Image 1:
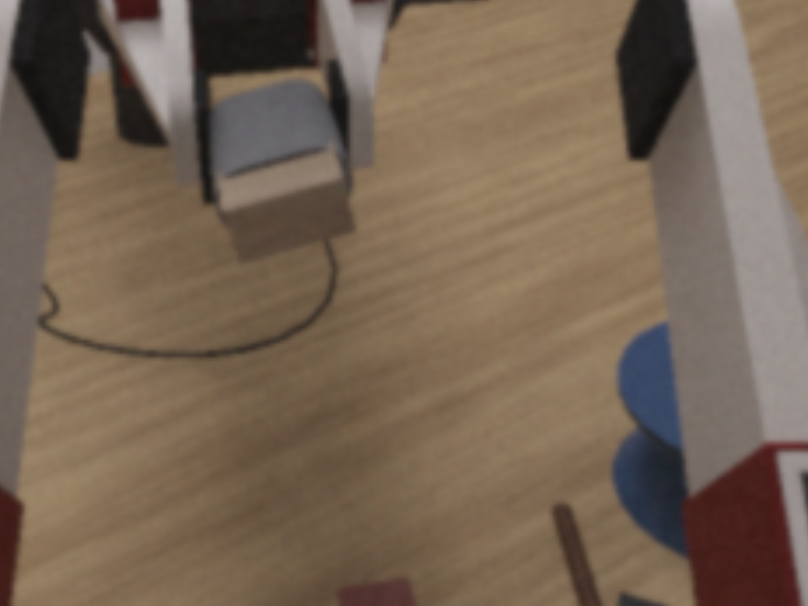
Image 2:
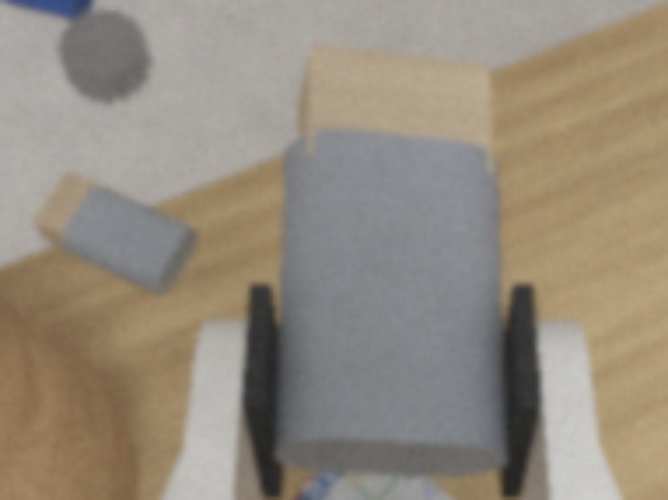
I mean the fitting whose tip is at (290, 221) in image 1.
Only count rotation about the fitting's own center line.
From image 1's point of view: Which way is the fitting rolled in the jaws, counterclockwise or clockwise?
counterclockwise

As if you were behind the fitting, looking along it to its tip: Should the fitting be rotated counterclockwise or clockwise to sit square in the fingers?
counterclockwise

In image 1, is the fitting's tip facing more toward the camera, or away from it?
toward

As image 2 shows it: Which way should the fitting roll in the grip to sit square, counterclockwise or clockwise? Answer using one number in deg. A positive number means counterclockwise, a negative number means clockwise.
+11
